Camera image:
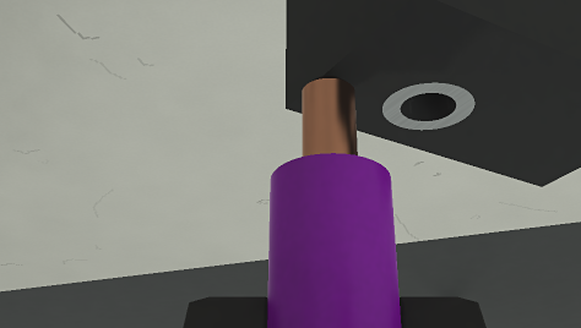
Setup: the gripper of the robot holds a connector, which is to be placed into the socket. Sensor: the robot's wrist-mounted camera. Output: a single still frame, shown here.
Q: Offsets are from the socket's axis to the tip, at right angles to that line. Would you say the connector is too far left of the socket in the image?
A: Yes

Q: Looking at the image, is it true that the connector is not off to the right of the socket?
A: Yes

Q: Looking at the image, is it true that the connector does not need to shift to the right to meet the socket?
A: No

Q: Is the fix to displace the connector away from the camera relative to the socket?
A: Yes

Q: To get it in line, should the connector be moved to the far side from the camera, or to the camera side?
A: To the far side from the camera, 7.9 mm.
